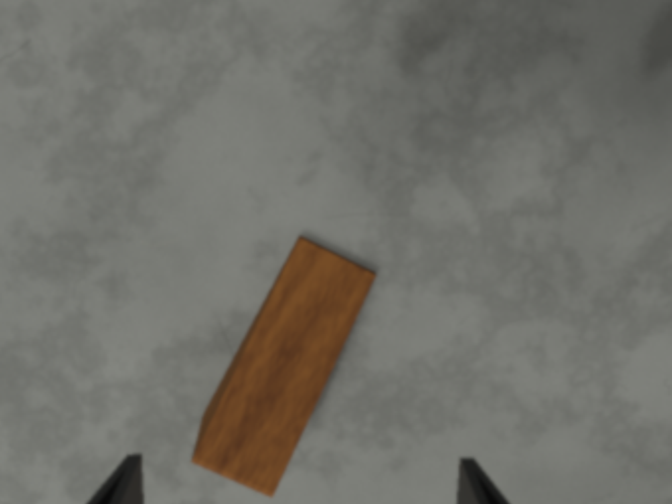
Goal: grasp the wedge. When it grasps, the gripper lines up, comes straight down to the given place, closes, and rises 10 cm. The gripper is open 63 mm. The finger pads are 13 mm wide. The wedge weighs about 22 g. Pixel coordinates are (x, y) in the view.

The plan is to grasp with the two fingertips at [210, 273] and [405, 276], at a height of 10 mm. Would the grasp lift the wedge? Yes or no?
No
